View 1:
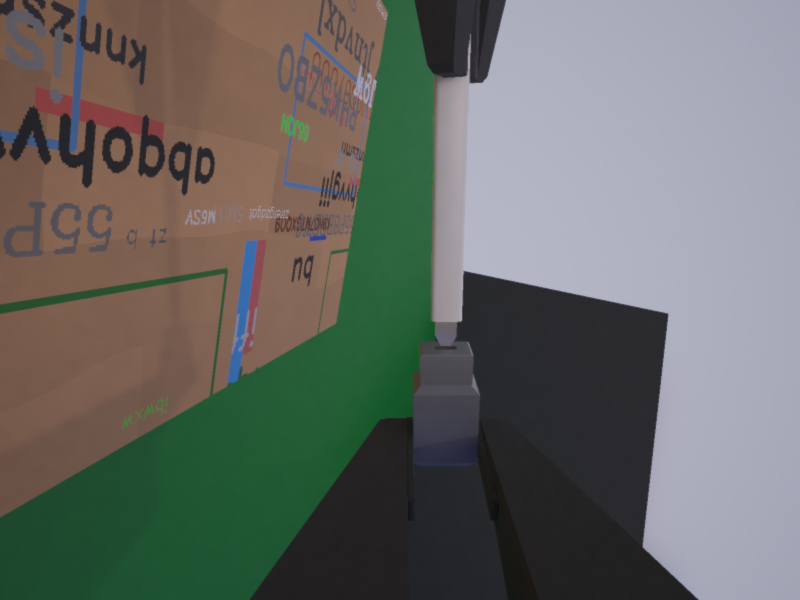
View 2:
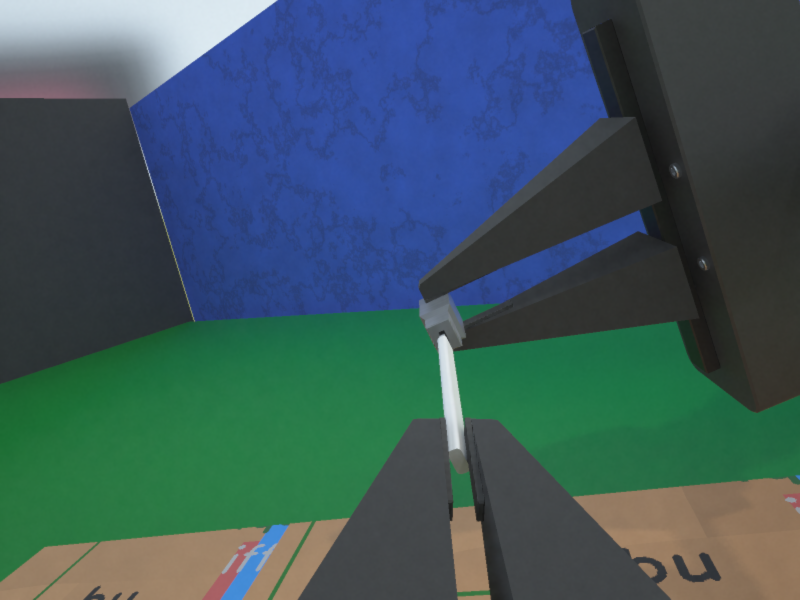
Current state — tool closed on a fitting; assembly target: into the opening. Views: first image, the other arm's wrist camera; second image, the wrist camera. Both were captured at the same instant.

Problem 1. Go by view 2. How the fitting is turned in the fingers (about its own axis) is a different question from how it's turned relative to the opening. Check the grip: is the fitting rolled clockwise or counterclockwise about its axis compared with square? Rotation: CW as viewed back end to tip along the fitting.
counterclockwise
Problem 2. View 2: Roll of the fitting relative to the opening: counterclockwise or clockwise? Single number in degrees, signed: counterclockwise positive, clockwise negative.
0
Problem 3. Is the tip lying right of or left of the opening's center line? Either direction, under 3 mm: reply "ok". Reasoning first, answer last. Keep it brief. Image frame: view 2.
Tip at [444, 337], opening at [444, 337]
Gap along the axis ≈ 0.5 mm
Pushed straight in, it lands at [444, 337]
Its miss has a component of 0.0 px right
Scale that way ≈ 2.95 px/mm
Offset = 0.0 / 2.95 = 0.0 mm
So: ok
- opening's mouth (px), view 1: [445, 347]
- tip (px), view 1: [445, 345]
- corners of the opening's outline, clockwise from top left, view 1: [434, 346], [456, 346], [456, 349], [434, 349]
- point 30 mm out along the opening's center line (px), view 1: [448, 212]
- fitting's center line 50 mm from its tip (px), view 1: [451, 107]
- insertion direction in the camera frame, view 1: [0.00, 0.96, 0.28]
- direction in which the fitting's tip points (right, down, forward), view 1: [0.00, 0.96, 0.28]
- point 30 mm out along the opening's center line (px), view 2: [449, 379]
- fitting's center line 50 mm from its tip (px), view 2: [453, 419]
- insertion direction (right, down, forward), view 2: [0.02, -0.35, 0.94]
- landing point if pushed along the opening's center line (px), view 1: [445, 347]
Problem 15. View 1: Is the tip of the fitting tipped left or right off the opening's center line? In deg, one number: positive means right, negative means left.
0
